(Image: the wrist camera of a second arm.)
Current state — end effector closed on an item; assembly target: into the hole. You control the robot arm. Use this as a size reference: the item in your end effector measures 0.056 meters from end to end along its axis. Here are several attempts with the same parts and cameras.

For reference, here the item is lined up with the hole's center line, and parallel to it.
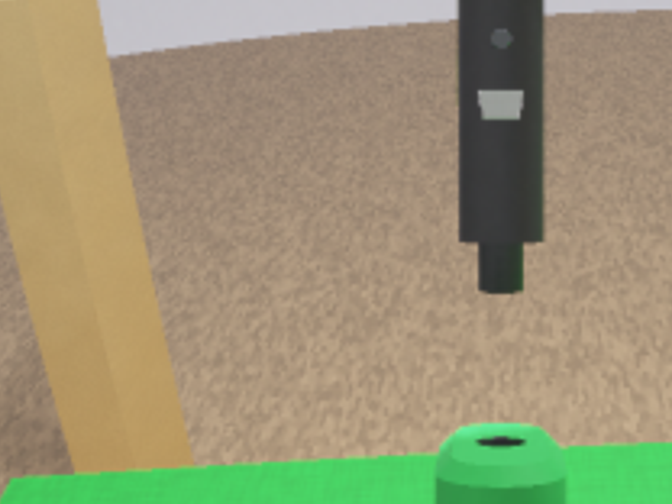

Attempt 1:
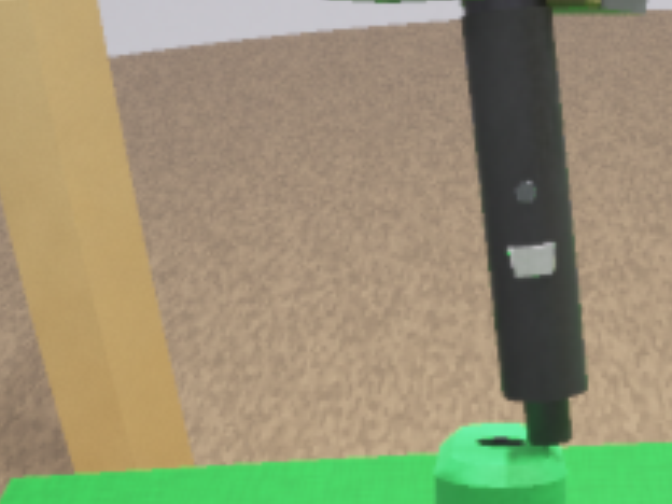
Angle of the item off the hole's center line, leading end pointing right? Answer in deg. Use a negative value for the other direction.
6
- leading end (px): [550, 440]

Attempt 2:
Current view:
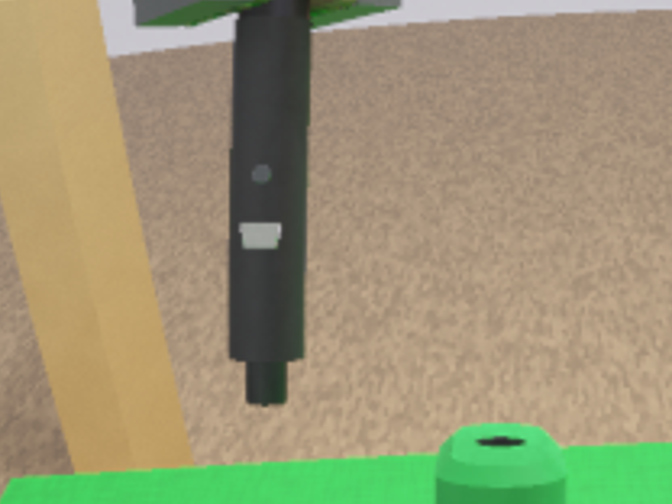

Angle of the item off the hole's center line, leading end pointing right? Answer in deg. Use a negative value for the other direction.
-2
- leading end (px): [266, 403]

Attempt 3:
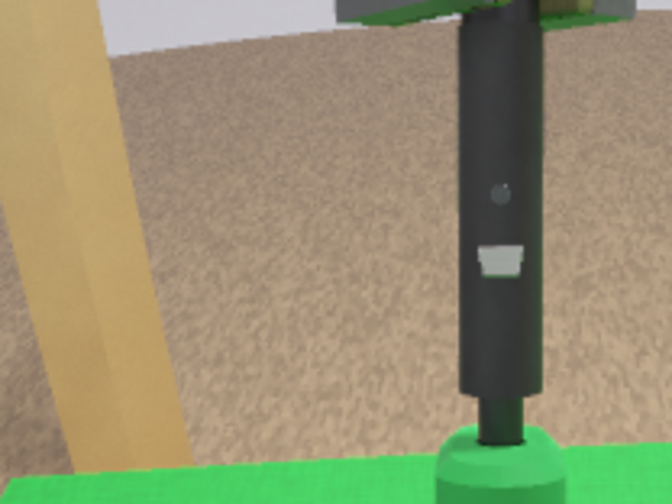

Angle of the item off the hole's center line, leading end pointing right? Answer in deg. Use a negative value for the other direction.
0
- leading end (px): [500, 440]

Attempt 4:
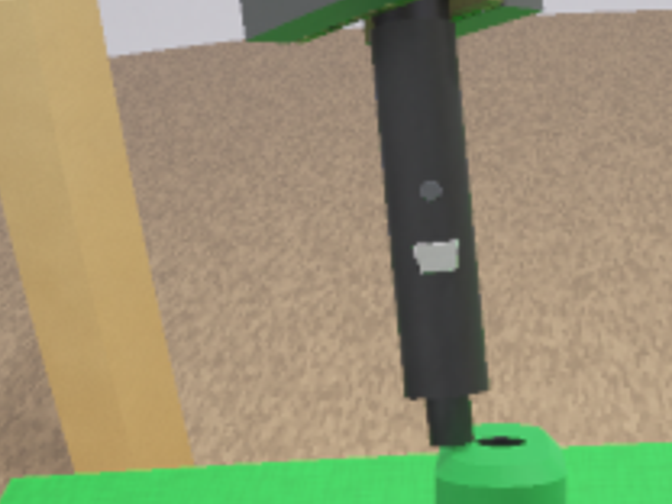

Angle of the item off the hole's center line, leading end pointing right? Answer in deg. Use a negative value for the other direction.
5
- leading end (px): [452, 444]

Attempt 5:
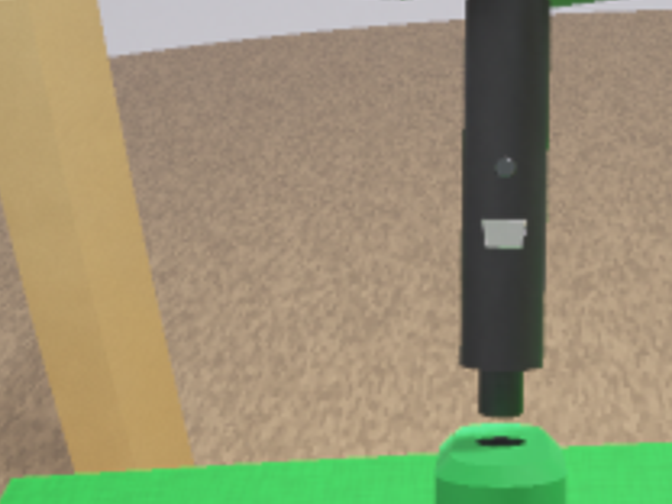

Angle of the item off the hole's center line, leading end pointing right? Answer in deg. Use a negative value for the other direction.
-1
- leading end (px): [500, 414]
